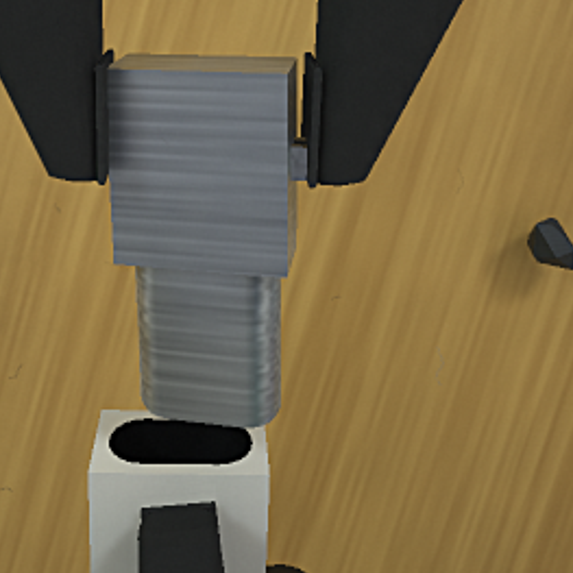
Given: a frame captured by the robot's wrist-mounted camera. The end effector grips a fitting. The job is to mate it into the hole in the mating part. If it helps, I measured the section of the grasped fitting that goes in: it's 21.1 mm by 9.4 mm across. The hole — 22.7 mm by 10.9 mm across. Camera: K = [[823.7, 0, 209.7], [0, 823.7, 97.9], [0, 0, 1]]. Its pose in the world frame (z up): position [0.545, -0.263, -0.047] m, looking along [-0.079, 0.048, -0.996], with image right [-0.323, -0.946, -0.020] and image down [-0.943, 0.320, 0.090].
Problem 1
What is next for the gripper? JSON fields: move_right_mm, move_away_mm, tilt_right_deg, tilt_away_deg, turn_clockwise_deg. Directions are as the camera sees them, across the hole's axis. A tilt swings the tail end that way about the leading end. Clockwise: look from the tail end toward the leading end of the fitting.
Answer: {"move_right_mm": -4.5, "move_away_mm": 4.9, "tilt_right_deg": 2, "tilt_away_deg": 0, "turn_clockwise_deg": -12}
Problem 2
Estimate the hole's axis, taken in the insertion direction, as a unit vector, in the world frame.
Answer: [-0.93, 0.34, -0.16]
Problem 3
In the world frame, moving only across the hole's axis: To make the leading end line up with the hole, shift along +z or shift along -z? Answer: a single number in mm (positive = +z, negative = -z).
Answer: -5
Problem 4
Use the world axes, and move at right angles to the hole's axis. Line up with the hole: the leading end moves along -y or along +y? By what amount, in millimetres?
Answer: 4 mm +y
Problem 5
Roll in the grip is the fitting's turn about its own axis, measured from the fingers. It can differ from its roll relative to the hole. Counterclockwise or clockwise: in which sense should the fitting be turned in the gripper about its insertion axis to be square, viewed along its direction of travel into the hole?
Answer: Counterclockwise
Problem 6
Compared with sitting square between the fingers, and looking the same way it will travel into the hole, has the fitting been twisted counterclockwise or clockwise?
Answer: clockwise
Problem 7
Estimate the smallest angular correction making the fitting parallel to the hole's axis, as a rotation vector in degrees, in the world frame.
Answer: [0, 0, -2]
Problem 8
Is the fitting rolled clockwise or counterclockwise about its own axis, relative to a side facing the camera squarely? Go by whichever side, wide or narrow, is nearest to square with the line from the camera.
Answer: clockwise
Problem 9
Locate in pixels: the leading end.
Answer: [210, 404]
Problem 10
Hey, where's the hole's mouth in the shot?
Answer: [180, 440]
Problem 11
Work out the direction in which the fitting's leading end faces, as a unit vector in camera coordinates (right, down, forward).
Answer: [0.02, 0.97, 0.24]
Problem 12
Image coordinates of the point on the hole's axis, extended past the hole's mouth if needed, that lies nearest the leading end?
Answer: [181, 385]
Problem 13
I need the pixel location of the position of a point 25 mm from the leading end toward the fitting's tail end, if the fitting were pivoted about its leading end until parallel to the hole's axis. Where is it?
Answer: [213, 250]
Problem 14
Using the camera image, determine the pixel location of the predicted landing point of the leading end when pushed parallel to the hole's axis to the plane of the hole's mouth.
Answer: [209, 461]
